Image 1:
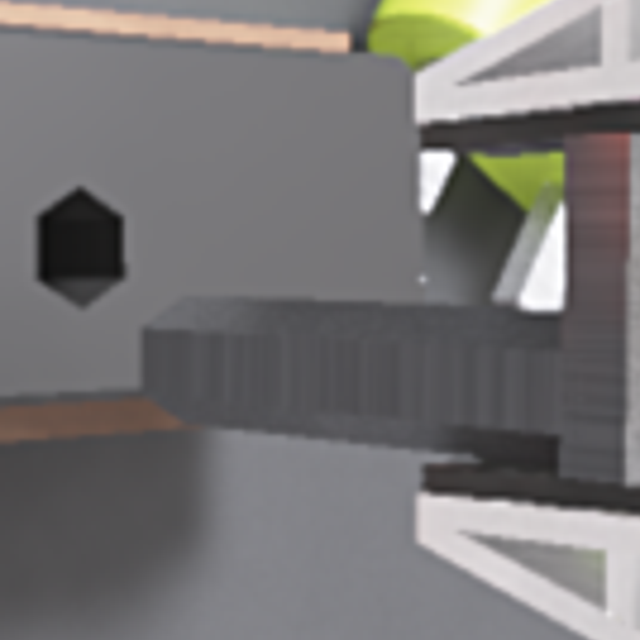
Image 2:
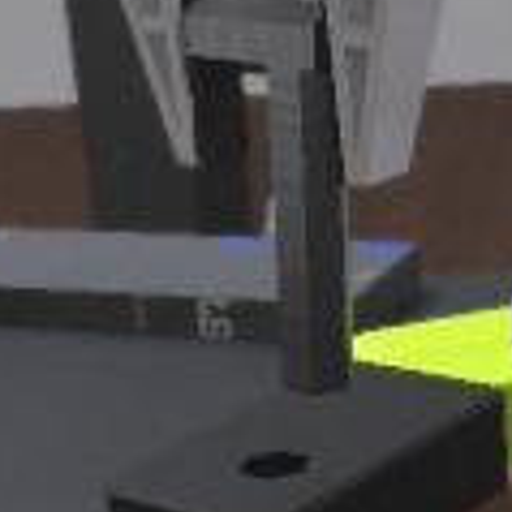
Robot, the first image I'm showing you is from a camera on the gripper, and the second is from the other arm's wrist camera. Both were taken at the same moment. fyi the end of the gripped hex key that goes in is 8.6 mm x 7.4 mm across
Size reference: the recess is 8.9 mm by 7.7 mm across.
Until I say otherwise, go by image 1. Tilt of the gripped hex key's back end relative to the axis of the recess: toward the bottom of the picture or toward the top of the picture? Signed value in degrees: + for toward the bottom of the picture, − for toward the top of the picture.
2
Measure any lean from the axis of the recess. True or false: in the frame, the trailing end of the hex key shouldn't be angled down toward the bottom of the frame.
True
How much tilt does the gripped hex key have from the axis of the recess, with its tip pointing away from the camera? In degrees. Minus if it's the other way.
-1
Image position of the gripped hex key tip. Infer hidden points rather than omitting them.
(180, 359)
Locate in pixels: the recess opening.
(81, 247)
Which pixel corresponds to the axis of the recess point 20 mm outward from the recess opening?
(261, 239)
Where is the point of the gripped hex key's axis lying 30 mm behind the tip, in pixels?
(522, 385)
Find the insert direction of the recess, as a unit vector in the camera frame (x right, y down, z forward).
[-0.64, 0.03, 0.77]
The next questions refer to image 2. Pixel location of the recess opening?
(274, 465)
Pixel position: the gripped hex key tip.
(318, 383)
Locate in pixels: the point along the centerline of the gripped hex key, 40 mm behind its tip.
(303, 19)
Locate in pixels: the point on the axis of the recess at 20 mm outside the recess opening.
(258, 301)
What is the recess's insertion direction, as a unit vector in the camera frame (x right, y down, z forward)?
[0.07, 0.92, 0.39]
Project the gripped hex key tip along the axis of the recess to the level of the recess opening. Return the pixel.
(326, 477)
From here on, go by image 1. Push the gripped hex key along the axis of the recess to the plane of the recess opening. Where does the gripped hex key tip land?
(82, 356)
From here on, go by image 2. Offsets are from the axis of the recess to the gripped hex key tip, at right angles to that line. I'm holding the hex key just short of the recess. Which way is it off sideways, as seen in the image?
Right.
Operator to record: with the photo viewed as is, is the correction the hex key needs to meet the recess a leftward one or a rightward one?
Leftward
